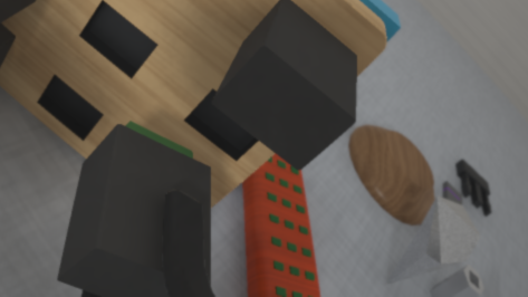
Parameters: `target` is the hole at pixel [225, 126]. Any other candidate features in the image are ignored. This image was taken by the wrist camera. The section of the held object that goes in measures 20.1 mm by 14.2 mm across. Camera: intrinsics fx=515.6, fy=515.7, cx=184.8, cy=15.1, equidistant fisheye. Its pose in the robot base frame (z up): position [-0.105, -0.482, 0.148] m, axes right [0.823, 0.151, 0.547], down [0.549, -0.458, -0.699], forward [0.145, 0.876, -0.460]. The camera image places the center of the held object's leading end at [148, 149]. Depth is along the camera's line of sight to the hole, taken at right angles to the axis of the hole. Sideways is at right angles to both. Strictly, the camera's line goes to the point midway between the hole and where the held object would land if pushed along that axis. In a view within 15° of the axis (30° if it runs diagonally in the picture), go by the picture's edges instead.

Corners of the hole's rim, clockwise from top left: [212, 88], [268, 132], [236, 161], [183, 120]
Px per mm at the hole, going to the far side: 2.5
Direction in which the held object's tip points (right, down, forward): [0.04, -0.55, 0.83]
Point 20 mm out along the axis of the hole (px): [208, 162]
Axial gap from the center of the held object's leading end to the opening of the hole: 31.9 mm
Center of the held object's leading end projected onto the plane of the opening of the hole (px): [184, 93]
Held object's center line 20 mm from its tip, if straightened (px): [118, 194]
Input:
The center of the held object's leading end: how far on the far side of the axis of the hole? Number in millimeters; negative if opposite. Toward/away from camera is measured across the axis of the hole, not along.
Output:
-3.7
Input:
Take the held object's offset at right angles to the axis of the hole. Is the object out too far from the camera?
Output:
No
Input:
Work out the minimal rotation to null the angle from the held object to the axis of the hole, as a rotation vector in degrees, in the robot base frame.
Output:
[-1, 0, -20]
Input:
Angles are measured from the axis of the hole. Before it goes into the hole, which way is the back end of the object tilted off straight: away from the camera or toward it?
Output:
The back end is tilted 6° away from the camera.
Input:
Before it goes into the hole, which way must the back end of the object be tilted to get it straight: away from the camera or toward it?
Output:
The back end must be tilted 6° toward the camera.
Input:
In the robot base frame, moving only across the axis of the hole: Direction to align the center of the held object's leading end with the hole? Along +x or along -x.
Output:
+x
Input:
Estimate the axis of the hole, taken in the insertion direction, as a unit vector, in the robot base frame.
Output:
[0.19, 0.98, 0.00]
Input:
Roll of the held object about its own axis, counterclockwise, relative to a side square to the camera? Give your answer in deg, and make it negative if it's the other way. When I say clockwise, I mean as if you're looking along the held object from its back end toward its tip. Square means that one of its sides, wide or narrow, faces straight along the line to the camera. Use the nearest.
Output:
-27
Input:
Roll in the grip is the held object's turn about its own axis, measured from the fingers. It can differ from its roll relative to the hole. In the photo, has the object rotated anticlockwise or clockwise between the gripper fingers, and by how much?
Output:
It has rotated 11° anticlockwise between the fingers.
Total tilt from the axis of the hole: 20°
